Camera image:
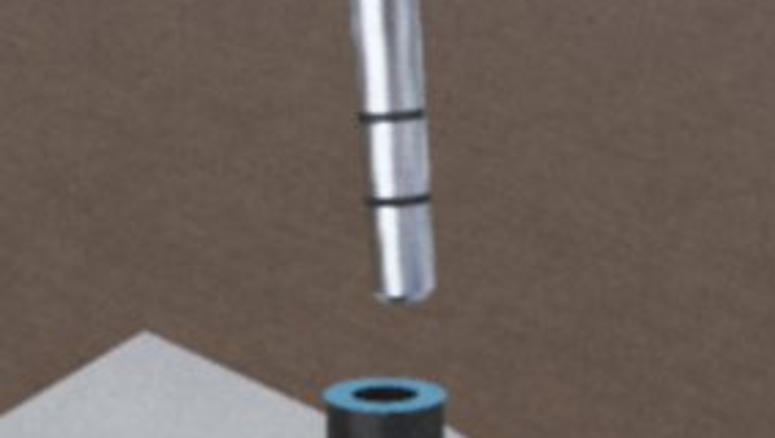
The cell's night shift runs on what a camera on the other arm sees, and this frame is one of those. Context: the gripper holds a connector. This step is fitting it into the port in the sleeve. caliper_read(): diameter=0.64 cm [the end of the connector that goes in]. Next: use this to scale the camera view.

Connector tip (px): (403, 297)
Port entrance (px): (384, 394)
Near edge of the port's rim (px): (384, 403)
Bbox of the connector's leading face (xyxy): [381, 293, 426, 302]
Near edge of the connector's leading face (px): (404, 302)
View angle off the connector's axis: 78°
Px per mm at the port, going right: 10.0

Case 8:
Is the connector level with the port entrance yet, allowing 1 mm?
No
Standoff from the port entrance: 9.7 mm
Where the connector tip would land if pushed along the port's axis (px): (404, 394)
